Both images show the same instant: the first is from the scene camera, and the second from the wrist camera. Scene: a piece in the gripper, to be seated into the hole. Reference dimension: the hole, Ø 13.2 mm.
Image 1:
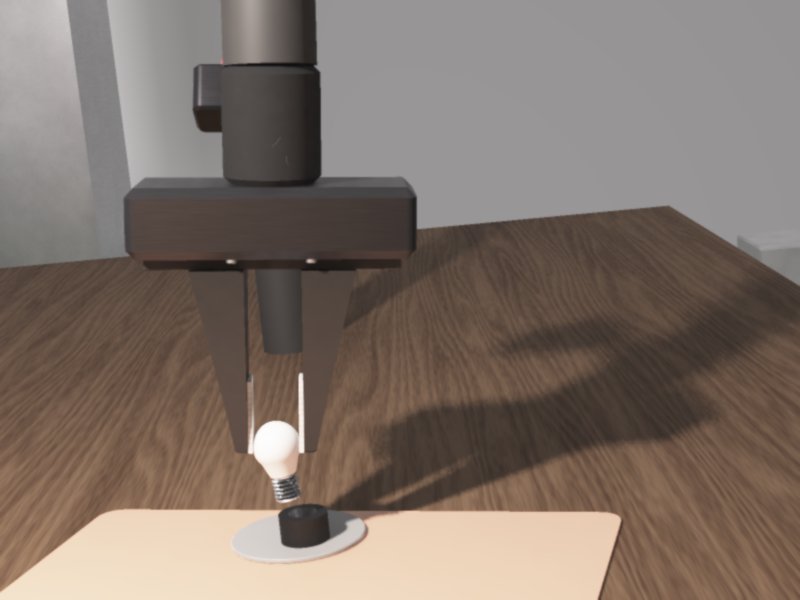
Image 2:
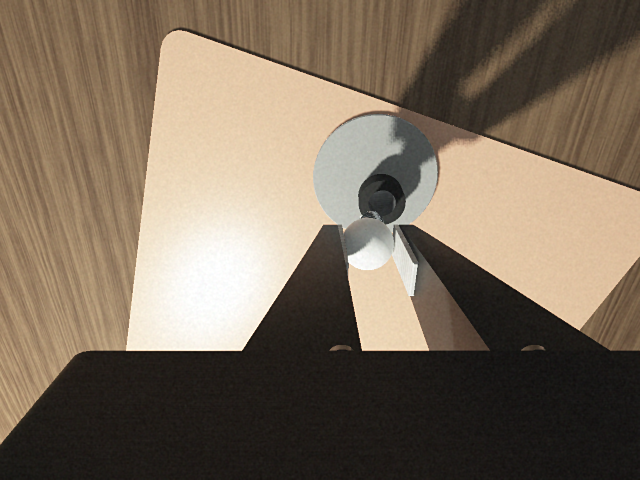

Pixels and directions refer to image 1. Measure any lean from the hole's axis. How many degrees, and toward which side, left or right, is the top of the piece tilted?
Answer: 6 degrees, left
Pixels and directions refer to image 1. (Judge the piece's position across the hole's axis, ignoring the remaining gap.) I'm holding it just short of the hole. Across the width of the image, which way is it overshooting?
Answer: To the left.
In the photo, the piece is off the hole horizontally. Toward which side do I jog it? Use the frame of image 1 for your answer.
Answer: The right side
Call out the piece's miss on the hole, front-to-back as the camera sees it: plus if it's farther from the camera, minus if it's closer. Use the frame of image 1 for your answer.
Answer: -6 mm
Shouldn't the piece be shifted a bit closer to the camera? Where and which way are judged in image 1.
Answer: No
